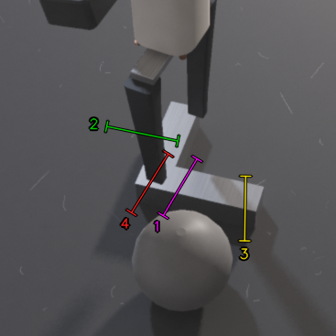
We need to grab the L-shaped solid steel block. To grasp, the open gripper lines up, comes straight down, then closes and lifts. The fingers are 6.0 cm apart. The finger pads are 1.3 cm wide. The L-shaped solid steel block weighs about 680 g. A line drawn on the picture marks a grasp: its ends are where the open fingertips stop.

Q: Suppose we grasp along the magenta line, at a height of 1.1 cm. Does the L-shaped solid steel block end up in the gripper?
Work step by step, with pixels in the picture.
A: Open fingertips: (163, 215) and (197, 158)
Way in: clear.
The fingers overlap it by 1.2 cm from their tips.
Width at the pads: 2.5 cm
Once gripped, the pads press on it head-on.
Weight: about 680 g
Center of mass: (188, 172), 2.0 cm horizontally from the middle of where it's gripped
The pads can hold that.
Answer: Yes
